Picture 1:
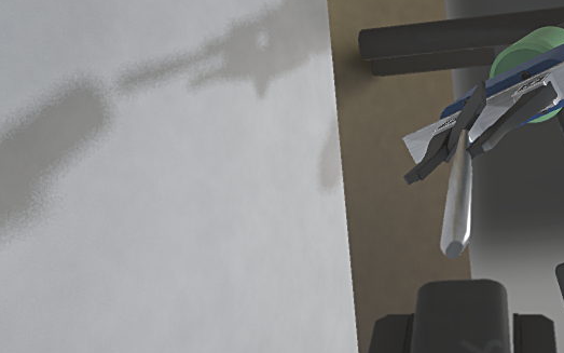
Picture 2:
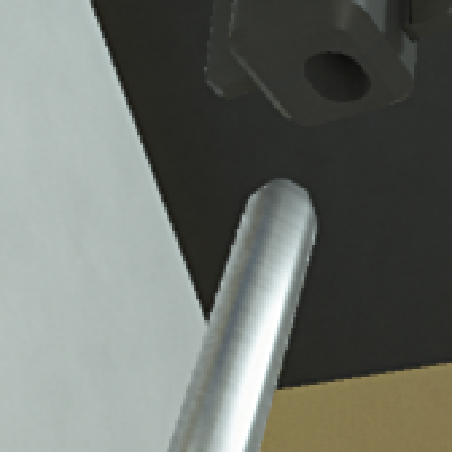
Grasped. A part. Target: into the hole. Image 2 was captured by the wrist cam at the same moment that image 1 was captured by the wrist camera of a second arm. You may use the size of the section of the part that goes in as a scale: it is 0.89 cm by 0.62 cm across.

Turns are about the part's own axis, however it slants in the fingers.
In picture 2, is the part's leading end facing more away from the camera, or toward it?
away
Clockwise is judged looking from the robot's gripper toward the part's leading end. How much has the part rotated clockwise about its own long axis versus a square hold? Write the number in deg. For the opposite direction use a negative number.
28
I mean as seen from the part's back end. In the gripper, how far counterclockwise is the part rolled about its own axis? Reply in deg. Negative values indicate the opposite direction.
-28
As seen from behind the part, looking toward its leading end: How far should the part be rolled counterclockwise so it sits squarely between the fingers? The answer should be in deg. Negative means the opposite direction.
28
